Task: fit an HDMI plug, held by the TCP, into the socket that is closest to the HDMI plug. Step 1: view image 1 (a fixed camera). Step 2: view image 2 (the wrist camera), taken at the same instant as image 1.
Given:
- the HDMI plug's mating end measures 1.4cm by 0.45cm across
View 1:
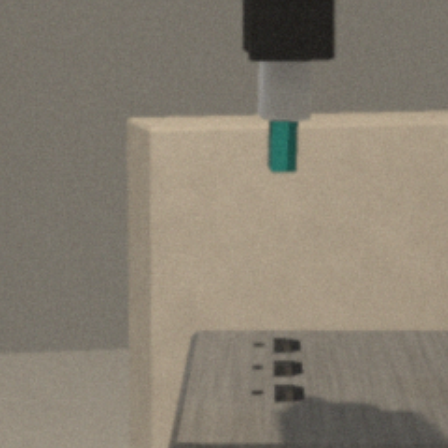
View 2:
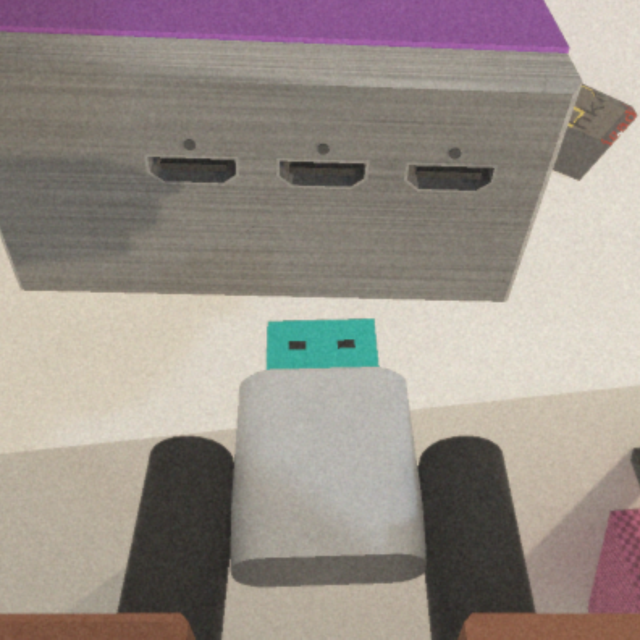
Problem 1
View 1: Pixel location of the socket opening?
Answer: [288, 368]

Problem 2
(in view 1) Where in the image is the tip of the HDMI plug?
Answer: [282, 170]

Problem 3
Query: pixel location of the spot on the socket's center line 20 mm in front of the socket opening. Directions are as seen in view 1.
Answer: [288, 256]

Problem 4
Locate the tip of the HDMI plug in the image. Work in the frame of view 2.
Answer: [321, 328]

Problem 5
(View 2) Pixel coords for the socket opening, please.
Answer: [322, 174]

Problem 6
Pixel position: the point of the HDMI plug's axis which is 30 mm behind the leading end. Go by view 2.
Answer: [328, 561]

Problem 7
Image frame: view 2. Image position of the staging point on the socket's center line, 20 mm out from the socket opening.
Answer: [322, 256]

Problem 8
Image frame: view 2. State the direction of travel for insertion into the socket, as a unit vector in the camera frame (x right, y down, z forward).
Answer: [-0.01, -0.70, 0.72]

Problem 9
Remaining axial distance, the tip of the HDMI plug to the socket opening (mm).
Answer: 35.2 mm

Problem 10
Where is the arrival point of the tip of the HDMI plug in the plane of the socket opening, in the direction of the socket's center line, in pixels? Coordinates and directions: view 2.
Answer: [320, 168]

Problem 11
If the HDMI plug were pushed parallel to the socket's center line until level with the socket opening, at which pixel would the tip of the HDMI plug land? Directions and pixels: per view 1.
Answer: [281, 368]

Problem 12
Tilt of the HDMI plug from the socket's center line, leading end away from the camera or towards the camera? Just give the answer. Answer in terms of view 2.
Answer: towards

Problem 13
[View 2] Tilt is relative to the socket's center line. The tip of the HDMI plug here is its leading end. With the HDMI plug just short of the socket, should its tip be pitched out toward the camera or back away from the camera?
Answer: Back away from the camera

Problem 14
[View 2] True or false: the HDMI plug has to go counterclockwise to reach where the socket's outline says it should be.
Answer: False.

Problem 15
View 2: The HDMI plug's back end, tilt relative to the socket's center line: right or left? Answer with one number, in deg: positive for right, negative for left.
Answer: 1

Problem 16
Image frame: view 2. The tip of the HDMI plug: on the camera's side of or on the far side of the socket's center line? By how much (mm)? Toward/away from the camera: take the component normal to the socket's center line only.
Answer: camera's side, 1.3 mm

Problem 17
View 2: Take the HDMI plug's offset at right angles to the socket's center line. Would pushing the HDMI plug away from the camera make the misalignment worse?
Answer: No

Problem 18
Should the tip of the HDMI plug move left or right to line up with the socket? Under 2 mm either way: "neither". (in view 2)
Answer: neither
